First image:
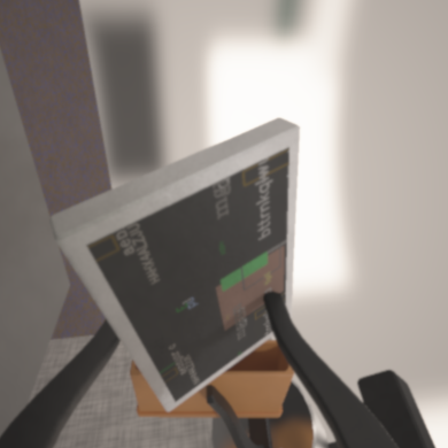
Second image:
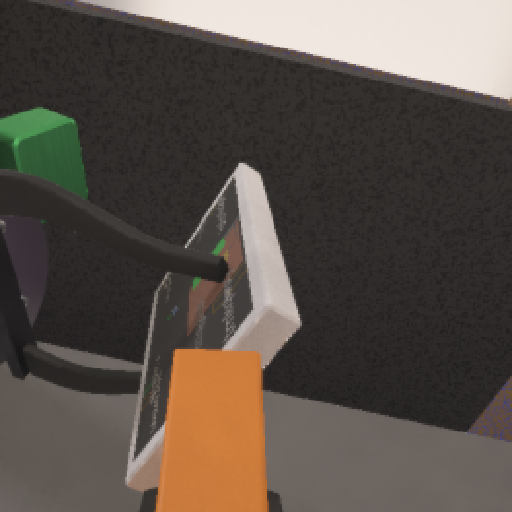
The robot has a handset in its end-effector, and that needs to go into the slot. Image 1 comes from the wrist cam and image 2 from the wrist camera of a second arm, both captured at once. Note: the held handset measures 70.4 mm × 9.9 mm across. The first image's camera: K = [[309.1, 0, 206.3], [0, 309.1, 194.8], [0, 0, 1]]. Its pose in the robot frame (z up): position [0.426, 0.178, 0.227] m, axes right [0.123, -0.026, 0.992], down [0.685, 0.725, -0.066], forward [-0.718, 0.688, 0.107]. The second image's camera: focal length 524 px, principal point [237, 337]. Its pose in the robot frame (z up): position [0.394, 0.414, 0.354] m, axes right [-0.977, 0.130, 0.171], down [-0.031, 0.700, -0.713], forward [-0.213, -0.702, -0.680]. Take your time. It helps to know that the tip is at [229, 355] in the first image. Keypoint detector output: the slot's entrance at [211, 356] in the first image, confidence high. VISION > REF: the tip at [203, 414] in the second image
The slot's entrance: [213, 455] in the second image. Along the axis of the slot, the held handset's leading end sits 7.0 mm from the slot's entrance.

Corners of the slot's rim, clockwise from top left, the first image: [138, 341], [284, 342], [290, 371], [133, 371]
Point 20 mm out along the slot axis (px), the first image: [213, 334]
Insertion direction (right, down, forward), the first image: [-0.02, 0.81, 0.59]
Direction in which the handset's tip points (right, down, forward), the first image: [0.14, 0.77, 0.62]
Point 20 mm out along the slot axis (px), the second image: [216, 394]
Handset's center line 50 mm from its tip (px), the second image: [203, 309]
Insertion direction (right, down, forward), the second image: [0.00, 0.70, -0.71]
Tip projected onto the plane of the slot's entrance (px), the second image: [202, 437]
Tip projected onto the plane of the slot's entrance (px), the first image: [228, 362]
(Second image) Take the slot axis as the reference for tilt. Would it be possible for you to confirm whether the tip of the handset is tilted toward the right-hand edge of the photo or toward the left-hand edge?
It is tilted toward the right-hand edge.
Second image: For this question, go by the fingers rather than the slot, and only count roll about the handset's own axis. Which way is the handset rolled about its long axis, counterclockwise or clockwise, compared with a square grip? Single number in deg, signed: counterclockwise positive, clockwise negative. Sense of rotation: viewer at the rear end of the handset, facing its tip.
31.0
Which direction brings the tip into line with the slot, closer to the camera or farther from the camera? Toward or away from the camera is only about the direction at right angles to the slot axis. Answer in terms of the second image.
Farther
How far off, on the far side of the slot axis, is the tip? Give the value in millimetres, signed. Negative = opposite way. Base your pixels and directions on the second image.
-7.8
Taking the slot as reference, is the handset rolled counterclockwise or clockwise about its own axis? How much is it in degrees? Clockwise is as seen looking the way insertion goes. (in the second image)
Counterclockwise, 30.8 deg
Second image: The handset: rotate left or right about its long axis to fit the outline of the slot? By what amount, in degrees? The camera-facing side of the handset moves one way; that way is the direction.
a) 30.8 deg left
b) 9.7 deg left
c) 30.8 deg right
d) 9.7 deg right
a
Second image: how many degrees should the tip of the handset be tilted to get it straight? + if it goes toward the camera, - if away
-9.6°
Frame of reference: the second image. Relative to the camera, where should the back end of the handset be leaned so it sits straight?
Toward the camera
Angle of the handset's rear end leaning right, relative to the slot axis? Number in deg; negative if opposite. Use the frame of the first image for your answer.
-9.1
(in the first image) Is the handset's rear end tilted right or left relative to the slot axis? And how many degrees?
Left, 9.1 deg
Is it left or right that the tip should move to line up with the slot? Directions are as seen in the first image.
Left
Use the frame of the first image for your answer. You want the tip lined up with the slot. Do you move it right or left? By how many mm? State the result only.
Left, 8.2 mm
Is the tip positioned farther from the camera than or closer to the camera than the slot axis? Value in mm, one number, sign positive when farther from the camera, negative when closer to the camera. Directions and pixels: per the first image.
-1.8
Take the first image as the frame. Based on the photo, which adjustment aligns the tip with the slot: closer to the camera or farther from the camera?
Farther
